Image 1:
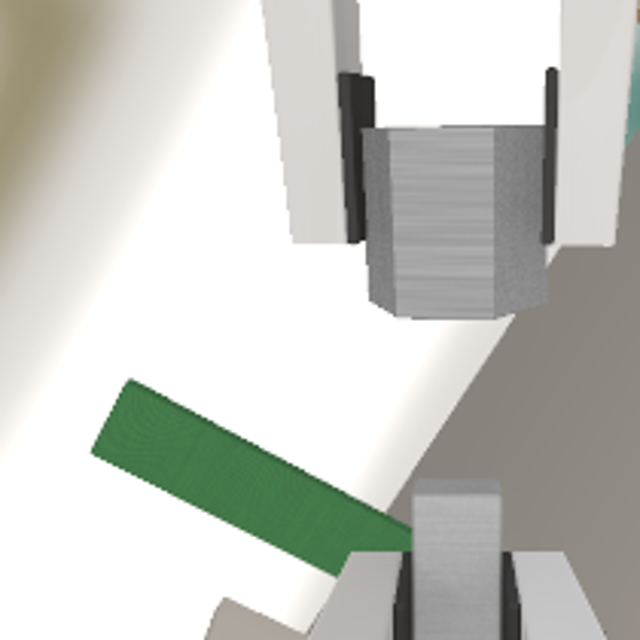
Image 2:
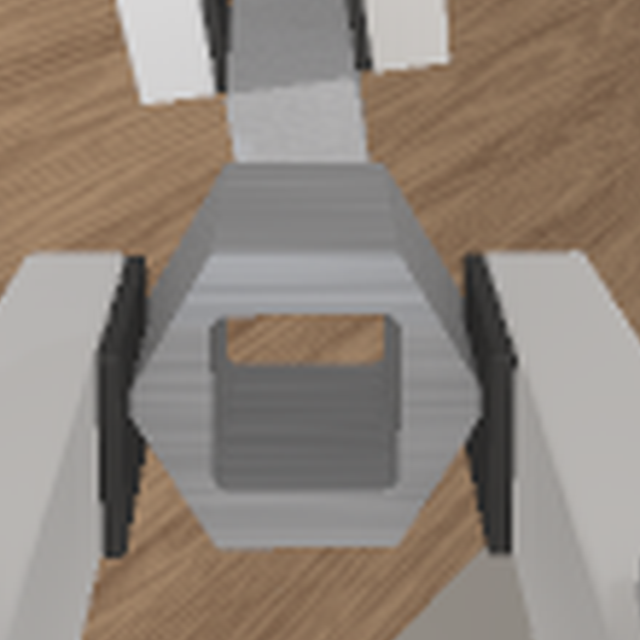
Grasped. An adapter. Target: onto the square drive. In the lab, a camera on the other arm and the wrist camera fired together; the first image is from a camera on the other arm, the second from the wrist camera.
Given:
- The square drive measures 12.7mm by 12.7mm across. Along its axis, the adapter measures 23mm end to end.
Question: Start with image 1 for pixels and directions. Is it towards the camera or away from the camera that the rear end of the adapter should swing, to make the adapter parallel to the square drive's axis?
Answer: away

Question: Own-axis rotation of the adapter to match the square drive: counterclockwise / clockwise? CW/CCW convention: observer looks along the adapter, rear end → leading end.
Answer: counterclockwise

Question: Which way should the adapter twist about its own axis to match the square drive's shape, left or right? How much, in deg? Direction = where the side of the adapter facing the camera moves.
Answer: 8° right

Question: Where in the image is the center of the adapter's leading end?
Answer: (456, 303)

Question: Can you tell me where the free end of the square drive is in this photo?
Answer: (457, 486)

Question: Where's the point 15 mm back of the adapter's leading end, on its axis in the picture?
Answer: (454, 192)

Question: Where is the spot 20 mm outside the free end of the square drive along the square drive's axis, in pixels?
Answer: (457, 349)

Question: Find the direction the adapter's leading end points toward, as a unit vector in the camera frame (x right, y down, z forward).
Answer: [0.01, 0.92, 0.39]

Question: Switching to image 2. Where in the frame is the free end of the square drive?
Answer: (299, 145)

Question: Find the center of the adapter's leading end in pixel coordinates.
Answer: (305, 289)

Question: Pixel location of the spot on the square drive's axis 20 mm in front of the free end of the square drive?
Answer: (302, 249)

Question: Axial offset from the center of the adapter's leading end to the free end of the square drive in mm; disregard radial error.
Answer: 26.4 mm

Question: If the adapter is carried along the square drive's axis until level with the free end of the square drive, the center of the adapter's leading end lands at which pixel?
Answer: (300, 146)

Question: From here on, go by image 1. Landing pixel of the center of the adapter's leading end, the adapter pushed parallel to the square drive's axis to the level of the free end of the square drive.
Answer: (456, 486)

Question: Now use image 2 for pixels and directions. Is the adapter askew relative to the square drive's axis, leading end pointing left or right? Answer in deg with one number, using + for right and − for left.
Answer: 0
